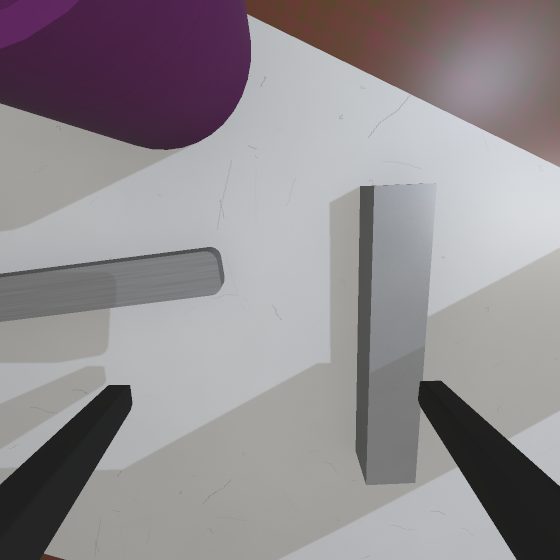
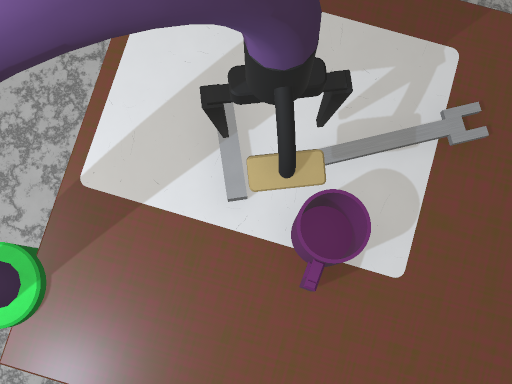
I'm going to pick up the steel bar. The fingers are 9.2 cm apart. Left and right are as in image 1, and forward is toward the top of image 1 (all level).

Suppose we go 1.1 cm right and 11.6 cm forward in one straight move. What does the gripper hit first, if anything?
The mug
